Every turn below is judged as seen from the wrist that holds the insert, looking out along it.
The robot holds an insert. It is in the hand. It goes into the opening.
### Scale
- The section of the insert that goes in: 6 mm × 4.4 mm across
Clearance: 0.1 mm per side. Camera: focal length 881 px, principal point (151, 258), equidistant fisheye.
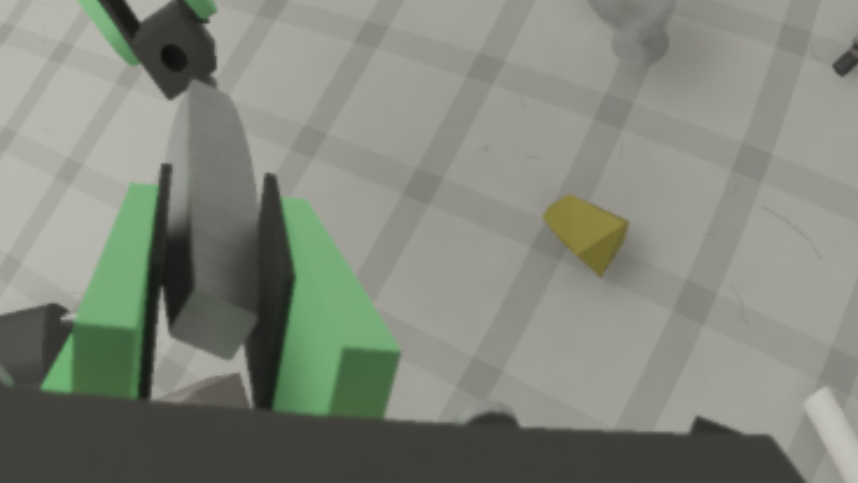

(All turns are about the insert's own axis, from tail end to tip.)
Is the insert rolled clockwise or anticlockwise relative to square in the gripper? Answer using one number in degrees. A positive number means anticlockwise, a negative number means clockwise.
-21
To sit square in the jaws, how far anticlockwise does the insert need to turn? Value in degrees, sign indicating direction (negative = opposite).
21
